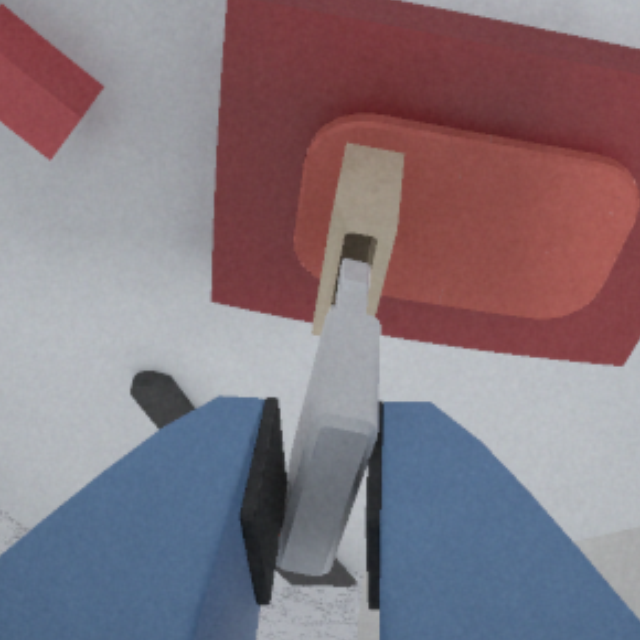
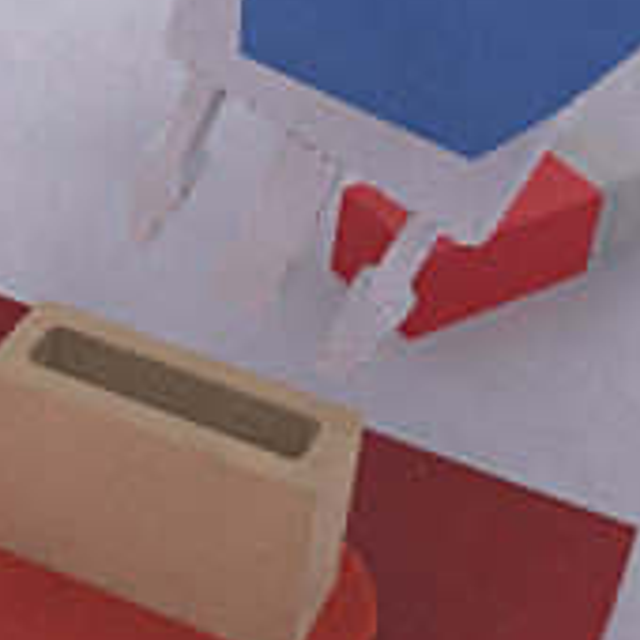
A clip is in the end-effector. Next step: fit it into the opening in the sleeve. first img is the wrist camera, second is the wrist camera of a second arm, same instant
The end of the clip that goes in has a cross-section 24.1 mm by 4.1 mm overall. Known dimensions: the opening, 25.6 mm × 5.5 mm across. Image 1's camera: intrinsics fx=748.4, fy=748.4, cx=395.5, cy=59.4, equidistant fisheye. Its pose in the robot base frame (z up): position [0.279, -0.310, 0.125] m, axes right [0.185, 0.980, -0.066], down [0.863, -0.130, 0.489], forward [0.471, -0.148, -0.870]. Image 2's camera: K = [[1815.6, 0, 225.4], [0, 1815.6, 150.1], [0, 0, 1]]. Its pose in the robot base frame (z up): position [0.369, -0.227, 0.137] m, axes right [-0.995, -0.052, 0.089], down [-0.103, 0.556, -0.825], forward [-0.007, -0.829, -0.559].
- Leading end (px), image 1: (341, 318)
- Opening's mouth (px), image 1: (350, 286)
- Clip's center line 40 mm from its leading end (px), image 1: (321, 502)
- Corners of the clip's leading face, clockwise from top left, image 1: (343, 257), (369, 263), (339, 373), (314, 367)
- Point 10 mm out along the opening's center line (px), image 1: (344, 329)
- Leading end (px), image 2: (241, 293)
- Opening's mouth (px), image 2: (172, 390)
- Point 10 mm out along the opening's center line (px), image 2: (181, 297)
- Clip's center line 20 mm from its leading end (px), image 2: (335, 116)
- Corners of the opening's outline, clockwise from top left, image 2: (53, 322), (325, 422), (300, 463), (22, 359)
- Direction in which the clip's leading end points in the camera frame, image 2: [-0.34, 0.70, 0.63]
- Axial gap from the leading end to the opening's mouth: 0.012 m
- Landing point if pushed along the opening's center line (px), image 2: (228, 402)
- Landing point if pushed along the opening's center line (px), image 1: (349, 266)
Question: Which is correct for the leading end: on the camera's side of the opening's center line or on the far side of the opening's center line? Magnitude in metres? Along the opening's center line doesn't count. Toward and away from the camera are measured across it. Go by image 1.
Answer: Camera's side, 0.005 m
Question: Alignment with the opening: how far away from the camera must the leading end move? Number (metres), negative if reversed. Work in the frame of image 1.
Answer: +0.005
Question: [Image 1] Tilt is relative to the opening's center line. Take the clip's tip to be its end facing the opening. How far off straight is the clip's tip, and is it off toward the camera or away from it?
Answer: 17°, away from the camera
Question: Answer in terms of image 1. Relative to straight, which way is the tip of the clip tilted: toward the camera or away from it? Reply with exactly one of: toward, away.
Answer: away
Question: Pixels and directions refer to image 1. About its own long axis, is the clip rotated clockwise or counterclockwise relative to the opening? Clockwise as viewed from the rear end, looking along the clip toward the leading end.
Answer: Clockwise
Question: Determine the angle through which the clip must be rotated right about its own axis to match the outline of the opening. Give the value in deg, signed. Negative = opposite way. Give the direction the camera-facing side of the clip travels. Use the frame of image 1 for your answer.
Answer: -3
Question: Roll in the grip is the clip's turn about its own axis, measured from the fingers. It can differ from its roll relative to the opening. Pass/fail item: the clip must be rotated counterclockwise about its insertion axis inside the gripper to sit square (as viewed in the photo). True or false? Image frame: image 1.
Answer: True
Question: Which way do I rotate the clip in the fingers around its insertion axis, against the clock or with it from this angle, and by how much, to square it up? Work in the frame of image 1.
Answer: Against the clock, 14°
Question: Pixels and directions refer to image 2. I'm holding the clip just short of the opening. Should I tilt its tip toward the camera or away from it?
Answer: Toward the camera.
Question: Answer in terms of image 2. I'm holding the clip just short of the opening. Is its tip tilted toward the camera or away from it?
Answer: Away from the camera.
